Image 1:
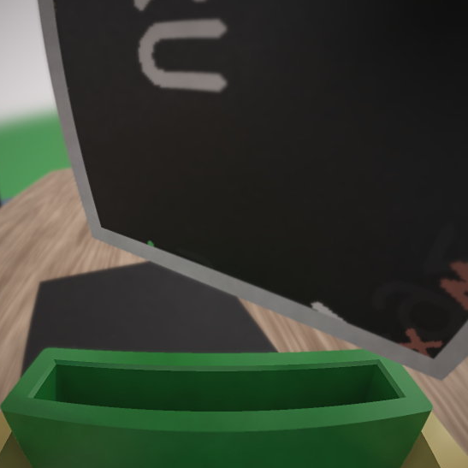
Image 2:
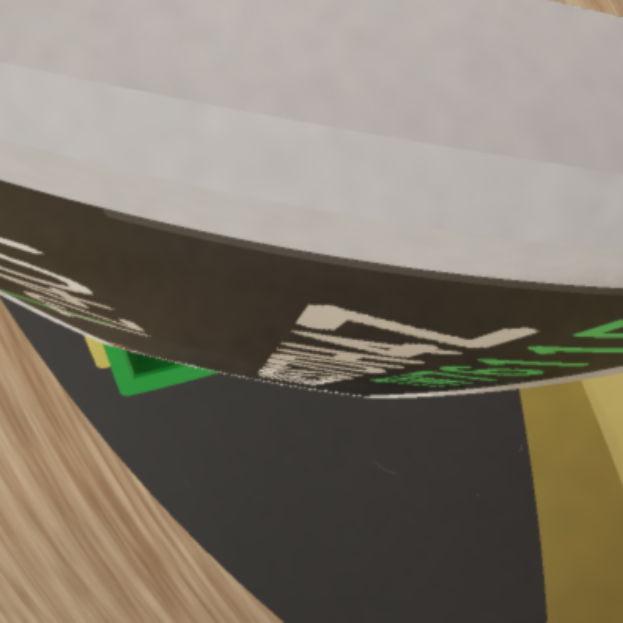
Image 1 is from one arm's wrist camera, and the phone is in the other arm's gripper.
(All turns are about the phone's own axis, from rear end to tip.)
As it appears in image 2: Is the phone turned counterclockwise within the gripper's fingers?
no

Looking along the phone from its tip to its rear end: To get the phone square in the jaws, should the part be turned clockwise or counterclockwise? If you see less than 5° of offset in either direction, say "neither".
clockwise

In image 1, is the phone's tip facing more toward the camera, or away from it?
away
